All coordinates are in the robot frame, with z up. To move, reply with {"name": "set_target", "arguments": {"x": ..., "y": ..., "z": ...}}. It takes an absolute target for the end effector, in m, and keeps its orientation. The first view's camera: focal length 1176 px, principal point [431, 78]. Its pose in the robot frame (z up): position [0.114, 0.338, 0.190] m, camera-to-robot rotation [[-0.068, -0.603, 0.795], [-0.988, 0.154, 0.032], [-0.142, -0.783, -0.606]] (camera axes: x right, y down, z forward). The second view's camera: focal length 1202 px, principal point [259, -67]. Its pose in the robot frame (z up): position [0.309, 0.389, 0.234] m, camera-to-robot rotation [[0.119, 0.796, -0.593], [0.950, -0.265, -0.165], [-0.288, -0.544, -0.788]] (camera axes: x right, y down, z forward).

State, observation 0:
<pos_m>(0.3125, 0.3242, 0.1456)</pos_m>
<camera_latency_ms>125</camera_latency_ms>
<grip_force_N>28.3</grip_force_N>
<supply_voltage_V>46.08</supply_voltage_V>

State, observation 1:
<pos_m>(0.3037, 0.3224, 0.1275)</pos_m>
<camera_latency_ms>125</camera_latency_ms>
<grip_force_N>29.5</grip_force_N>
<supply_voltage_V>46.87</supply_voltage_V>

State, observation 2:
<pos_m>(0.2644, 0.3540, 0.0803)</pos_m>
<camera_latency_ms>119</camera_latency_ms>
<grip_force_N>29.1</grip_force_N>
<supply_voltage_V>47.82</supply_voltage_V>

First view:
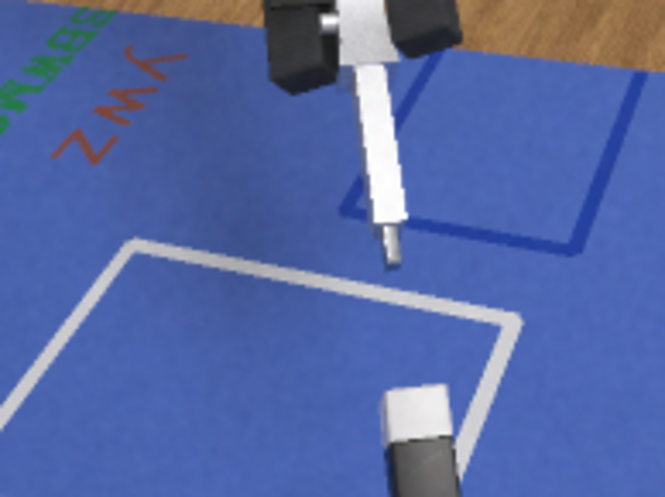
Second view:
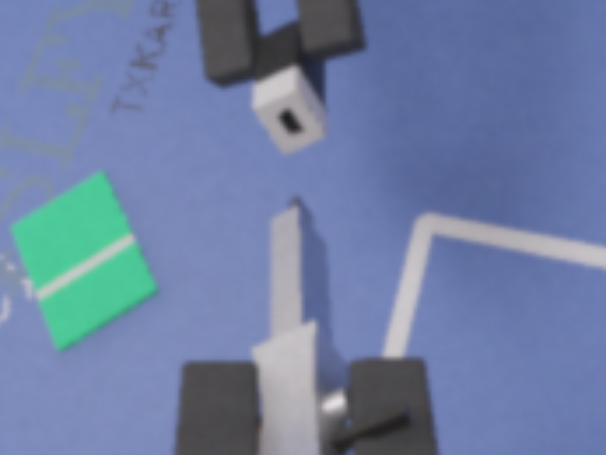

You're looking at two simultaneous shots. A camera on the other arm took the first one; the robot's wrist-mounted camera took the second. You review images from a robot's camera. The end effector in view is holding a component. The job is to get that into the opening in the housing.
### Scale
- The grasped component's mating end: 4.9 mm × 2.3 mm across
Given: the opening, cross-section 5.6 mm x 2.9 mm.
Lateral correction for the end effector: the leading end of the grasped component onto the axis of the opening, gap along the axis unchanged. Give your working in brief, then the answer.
Now at (0.2644, 0.3540, 0.0803)
Move by (-0.0017, -0.0007, 0.0029)
x: 0.2644 - 0.0017 = 0.2627
y: 0.3540 - 0.0007 = 0.3533
z: 0.0803 + 0.0029 = 0.0832
=> {"name": "set_target", "arguments": {"x": 0.2627, "y": 0.3533, "z": 0.0832}}
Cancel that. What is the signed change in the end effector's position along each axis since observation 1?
(-0.0393, 0.0316, -0.0472)
